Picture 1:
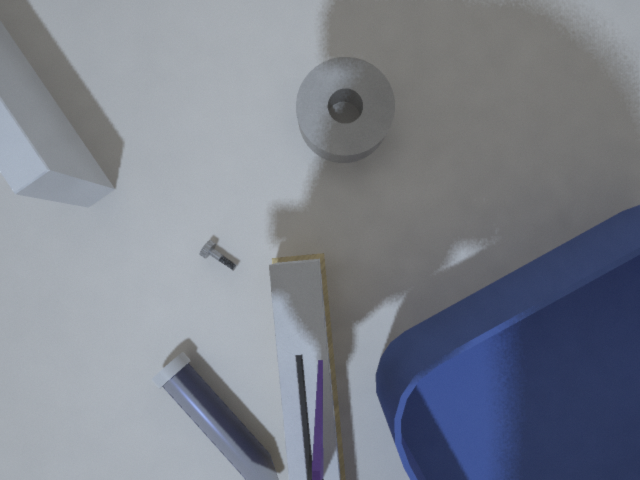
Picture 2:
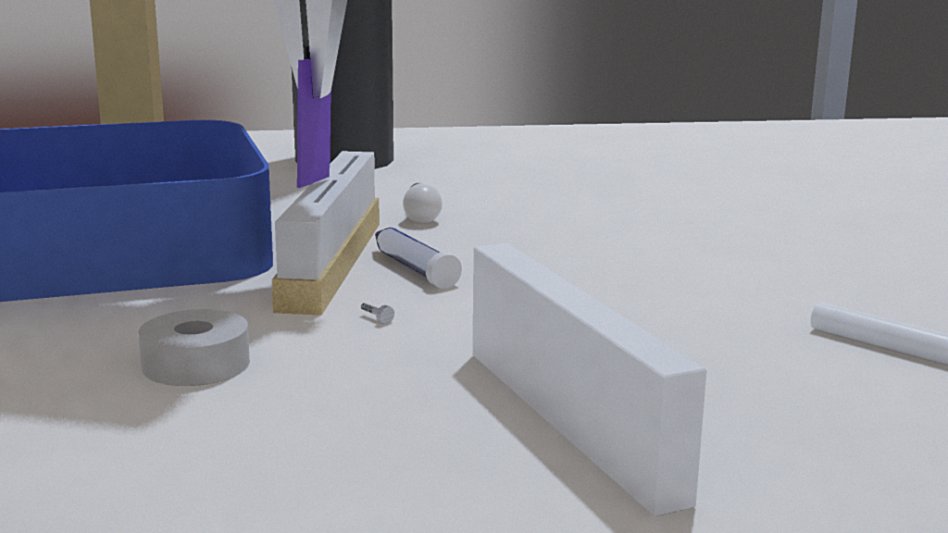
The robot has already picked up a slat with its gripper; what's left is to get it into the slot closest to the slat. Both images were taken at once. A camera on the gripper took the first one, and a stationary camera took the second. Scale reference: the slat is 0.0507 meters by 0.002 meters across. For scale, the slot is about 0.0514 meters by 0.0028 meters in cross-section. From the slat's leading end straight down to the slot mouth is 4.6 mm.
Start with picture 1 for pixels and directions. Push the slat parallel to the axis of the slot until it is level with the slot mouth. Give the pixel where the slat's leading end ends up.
(320, 416)

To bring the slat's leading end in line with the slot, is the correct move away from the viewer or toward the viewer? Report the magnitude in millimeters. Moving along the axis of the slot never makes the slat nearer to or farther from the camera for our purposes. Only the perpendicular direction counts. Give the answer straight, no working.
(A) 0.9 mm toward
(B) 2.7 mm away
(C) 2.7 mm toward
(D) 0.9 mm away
D

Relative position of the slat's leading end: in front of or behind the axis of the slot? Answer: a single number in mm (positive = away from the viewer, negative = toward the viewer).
-0.9

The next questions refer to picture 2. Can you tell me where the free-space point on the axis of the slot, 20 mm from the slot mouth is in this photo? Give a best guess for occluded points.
(324, 155)

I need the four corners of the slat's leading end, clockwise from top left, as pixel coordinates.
(296, 188), (326, 176), (329, 177), (300, 188)

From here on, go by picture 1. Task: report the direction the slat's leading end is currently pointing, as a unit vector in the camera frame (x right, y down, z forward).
[0.02, -0.10, 1.00]

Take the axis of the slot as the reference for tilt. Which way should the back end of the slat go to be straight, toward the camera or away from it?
Toward the camera, by 6.5°.

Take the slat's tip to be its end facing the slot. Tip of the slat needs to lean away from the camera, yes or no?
Yes

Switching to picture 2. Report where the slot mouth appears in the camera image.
(325, 190)

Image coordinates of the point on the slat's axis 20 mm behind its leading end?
(314, 146)

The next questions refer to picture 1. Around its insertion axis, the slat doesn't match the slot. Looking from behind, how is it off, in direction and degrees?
Clockwise by 5.4°

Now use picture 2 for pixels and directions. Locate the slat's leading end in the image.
(313, 182)

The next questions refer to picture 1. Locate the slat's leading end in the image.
(320, 421)

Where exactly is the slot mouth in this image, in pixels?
(304, 417)

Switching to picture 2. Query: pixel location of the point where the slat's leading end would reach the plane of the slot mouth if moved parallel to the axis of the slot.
(314, 190)

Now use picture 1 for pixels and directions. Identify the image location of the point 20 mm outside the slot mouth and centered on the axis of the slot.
(302, 439)

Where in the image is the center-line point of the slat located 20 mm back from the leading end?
(319, 451)

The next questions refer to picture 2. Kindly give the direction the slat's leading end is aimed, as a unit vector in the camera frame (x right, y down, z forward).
[-0.04, 0.98, 0.20]

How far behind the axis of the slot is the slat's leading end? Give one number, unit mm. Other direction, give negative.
+1.7
